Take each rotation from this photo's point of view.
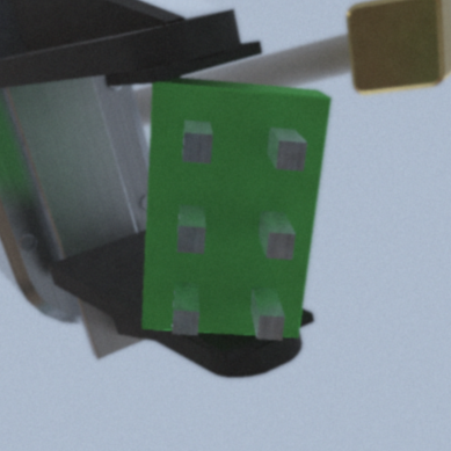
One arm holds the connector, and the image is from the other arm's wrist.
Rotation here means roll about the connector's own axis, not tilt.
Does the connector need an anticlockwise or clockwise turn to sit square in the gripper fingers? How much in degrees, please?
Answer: anticlockwise, 18°
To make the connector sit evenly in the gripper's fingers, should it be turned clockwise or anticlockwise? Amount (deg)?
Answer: anticlockwise, 18°
